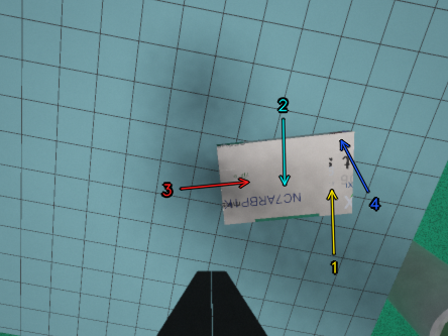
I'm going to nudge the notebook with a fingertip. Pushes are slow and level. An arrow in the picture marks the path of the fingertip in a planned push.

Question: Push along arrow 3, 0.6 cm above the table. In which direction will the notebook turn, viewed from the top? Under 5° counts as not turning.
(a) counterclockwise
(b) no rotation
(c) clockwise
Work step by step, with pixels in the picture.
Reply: The push goes from (181, 188) to (247, 182).
In the picture, it goes mostly right.
The center of mass is at (284, 179).
The push's line passes through the center of mass.
Pushing right, through the center of mass, slides it with almost no turn.
Answer: b
